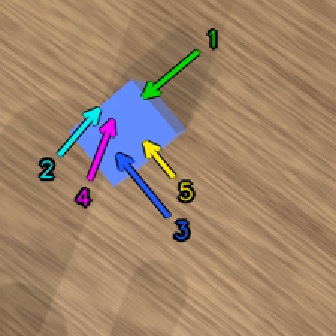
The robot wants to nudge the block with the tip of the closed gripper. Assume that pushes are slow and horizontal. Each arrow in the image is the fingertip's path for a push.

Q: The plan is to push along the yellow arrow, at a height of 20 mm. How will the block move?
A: It slides along with almost no turn.
